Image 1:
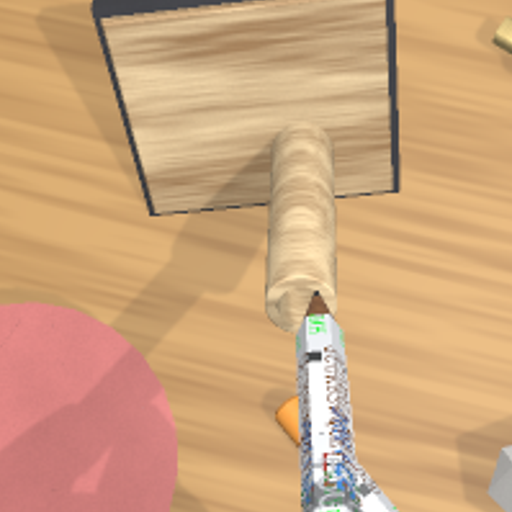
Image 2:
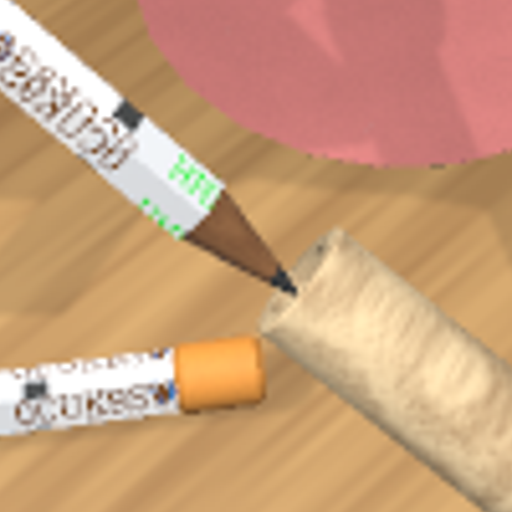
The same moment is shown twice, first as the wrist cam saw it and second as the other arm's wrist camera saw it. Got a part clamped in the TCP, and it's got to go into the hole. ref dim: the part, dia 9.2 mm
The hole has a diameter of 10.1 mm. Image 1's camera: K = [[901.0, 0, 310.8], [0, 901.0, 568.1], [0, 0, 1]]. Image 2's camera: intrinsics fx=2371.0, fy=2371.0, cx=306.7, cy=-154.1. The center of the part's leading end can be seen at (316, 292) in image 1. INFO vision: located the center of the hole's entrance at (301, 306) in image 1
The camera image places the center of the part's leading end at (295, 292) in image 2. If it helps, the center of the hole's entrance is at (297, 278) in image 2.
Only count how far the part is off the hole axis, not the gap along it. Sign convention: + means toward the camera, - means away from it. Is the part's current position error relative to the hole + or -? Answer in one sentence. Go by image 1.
The error is +.
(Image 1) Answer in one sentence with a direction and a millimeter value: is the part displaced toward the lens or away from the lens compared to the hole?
It is displaced 4 mm toward the lens.
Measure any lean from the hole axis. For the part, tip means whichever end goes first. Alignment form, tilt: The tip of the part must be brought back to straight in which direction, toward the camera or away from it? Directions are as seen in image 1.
The tip must be brought back 8.7° toward the camera.
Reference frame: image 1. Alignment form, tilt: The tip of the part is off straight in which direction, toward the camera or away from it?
The tip is off straight by 8.7° away from the camera.
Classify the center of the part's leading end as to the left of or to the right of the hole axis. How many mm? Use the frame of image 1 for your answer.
Right, 3 mm
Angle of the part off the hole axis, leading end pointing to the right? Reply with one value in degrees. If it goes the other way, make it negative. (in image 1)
-1.8
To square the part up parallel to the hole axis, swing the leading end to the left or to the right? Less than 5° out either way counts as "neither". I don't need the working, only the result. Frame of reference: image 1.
neither
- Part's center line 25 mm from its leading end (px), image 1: (321, 361)
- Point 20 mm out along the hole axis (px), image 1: (300, 373)
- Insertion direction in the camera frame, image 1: [0.00, -0.82, 0.57]
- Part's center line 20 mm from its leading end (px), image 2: (167, 183)
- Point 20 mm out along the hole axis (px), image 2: (165, 171)
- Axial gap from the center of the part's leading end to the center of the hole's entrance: 0 mm
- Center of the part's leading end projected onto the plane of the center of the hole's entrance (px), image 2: (296, 293)
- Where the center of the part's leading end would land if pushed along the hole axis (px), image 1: (316, 291)
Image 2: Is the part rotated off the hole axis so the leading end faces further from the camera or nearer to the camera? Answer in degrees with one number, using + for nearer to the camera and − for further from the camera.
-8.7
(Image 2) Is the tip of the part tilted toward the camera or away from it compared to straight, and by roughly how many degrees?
Away from the camera, 8.7°
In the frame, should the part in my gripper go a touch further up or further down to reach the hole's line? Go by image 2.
up
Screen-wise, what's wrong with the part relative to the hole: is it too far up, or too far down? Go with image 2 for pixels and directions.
It's too far down on the screen.
